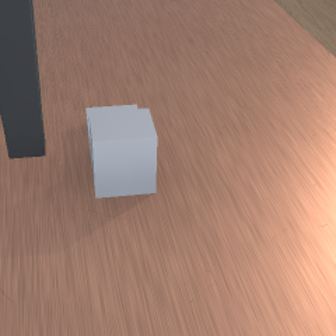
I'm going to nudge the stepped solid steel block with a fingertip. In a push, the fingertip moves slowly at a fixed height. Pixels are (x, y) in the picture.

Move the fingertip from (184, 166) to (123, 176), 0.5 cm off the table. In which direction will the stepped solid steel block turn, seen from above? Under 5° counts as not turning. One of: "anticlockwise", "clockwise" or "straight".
clockwise
